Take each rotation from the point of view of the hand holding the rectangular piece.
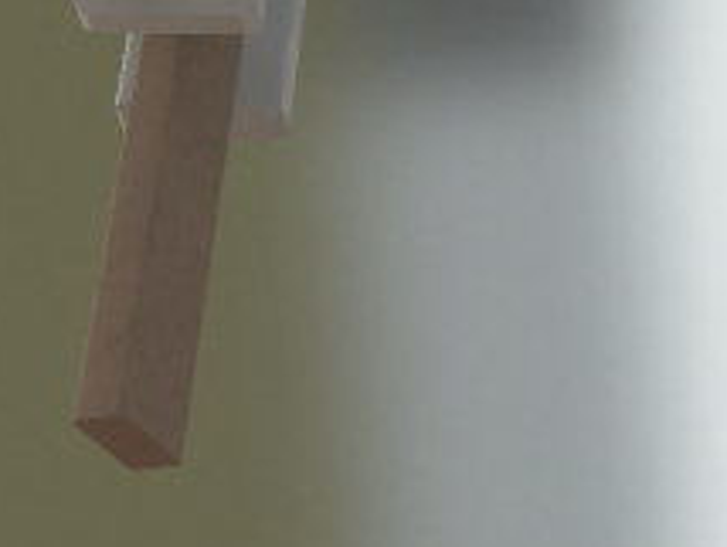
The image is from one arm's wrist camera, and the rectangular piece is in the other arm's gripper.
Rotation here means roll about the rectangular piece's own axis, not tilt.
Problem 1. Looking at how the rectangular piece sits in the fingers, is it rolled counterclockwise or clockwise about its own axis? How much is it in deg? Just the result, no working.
clockwise, 17°
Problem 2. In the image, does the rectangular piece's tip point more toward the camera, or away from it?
toward
